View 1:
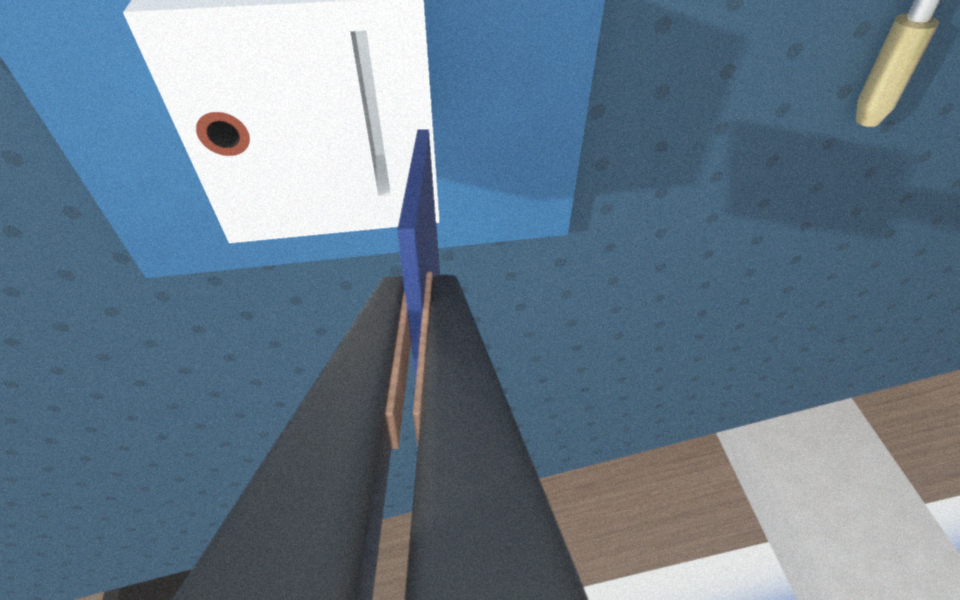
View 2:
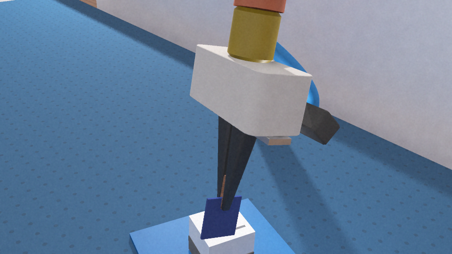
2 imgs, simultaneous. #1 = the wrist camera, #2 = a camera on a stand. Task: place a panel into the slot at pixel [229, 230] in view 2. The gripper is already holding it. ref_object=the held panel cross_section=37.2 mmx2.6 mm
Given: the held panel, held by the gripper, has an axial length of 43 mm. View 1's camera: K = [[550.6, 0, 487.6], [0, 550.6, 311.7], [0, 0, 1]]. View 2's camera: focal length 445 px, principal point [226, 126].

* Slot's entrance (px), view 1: [373, 123]
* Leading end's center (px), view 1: [429, 209]
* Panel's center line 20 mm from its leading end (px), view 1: [424, 254]
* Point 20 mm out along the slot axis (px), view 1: [376, 179]
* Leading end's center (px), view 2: [217, 236]
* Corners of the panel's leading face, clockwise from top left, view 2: [200, 238], [233, 233], [234, 235], [201, 239]
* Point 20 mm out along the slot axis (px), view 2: [229, 215]
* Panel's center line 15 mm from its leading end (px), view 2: [220, 223]
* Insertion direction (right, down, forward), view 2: [-0.04, 0.87, 0.48]
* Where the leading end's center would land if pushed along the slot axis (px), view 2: [217, 242]
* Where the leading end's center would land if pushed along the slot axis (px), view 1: [426, 189]
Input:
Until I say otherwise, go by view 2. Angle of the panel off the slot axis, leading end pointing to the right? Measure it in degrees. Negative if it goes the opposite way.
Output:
-7
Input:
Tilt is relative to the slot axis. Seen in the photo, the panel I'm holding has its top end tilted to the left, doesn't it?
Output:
No
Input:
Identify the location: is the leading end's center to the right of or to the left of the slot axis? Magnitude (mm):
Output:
Left, 11.3 mm
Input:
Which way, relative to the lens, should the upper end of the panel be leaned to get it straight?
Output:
Toward the lens
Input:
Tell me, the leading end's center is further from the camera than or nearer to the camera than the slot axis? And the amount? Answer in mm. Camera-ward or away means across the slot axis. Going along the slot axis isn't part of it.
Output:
Nearer, 17.5 mm
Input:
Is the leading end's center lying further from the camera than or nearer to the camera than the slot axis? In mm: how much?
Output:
Nearer, 17.5 mm
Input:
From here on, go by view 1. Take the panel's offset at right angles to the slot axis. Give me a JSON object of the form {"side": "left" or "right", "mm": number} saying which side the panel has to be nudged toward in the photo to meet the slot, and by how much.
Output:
{"side": "left", "mm": 10.3}
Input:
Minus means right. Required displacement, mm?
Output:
10.3 mm
